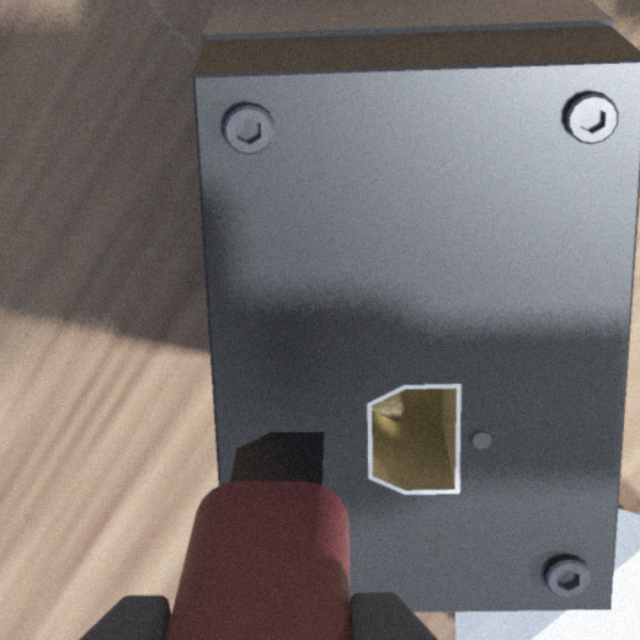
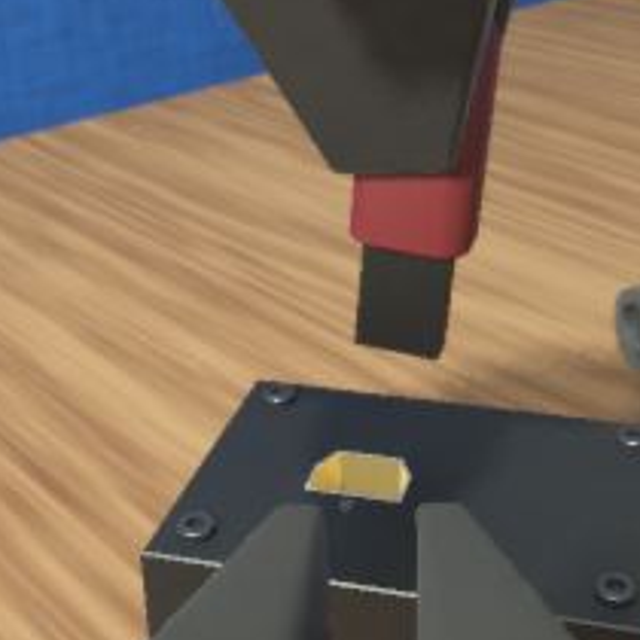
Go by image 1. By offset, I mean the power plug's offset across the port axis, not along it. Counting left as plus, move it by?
-14.1 mm

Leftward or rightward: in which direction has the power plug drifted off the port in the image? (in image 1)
Leftward

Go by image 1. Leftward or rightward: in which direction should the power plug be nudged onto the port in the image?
Rightward

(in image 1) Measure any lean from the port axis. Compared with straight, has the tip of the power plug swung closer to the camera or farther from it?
farther

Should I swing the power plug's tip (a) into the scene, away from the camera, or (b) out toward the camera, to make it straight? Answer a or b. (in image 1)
b

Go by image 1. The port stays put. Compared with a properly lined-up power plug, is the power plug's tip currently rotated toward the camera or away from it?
The tip is rotated 6° away from the camera.

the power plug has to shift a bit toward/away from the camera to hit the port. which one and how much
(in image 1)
away, 3.0 mm

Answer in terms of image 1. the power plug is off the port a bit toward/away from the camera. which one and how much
toward, 3.0 mm

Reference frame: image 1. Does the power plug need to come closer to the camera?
No.
